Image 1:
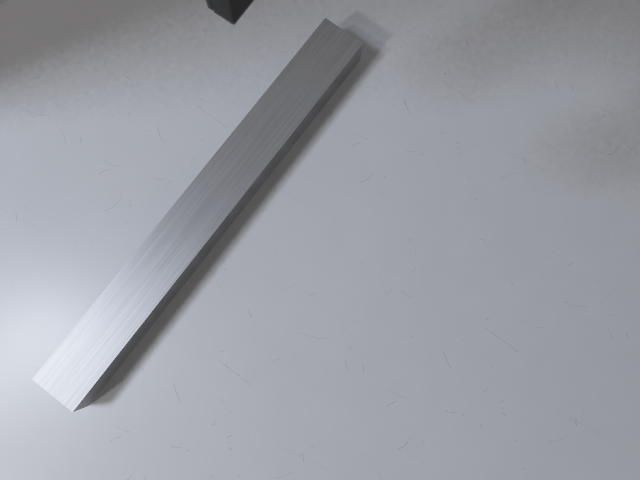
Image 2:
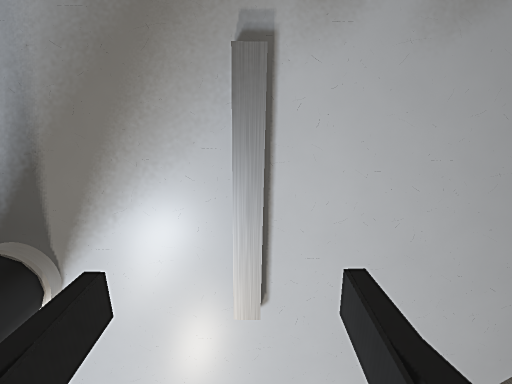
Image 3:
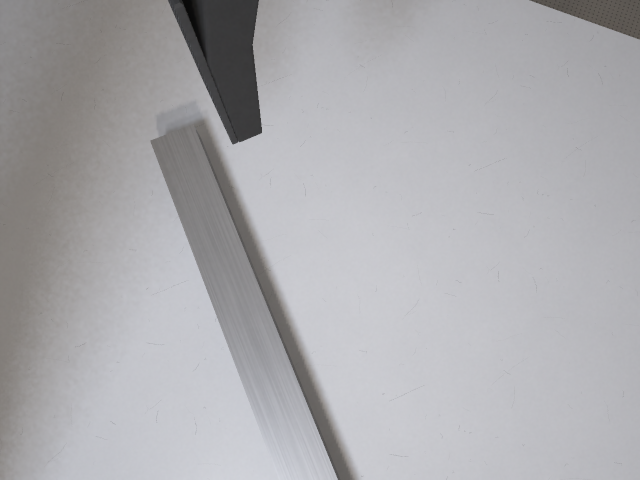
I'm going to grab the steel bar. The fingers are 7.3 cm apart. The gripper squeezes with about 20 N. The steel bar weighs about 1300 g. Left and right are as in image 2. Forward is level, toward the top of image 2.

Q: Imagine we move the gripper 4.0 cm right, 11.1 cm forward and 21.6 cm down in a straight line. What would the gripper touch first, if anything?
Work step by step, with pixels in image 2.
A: Path of the gripper's tip: [225, 293] to [286, 48]
Height above the table: 19.8 cm to -1.8 cm
After 20.4 cm, a finger hits the steel bar at [238, 74].
Answer: The steel bar
